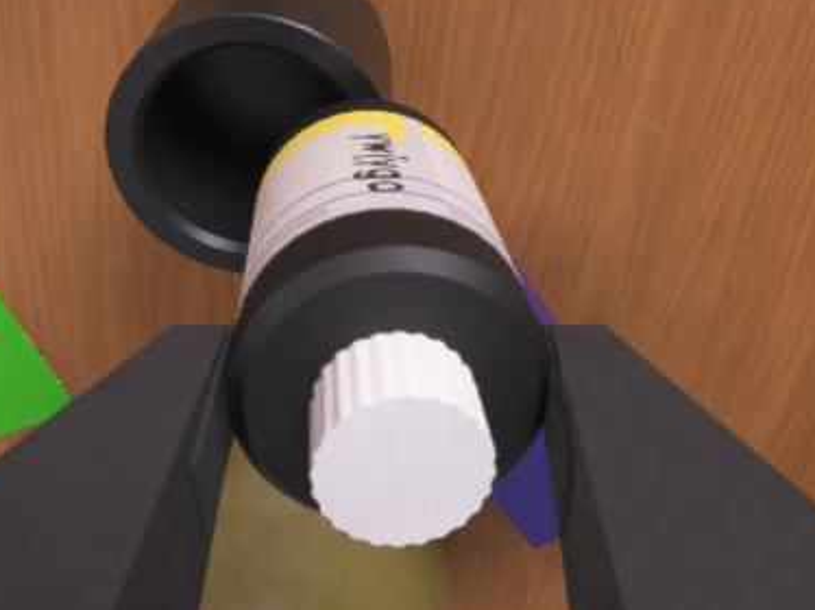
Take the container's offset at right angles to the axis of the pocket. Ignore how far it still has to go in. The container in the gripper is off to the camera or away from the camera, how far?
Away from the camera, 3.3 mm.

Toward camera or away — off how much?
3.3 mm away from the camera.

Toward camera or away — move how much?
3.3 mm toward the camera.

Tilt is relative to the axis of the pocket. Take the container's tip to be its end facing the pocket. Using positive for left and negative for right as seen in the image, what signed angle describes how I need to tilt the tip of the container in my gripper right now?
-2°

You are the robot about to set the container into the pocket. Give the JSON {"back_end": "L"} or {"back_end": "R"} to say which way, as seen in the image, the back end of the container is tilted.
{"back_end": "R"}

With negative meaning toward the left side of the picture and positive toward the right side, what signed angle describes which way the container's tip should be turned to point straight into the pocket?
+2°

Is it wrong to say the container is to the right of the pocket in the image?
No

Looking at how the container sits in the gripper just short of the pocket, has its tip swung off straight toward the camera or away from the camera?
Its tip has swung 7° away from the camera.

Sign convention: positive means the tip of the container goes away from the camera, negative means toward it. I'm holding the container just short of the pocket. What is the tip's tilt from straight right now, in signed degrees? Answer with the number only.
7

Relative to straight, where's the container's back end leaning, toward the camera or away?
It's leaning toward the camera.
